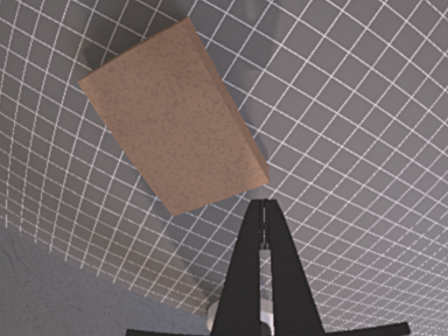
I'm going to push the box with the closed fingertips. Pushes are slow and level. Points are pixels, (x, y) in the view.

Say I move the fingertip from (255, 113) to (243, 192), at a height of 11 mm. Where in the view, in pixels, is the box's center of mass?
(177, 127)

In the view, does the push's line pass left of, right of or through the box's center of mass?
Right of it

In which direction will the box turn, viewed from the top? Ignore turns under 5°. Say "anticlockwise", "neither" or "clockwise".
clockwise
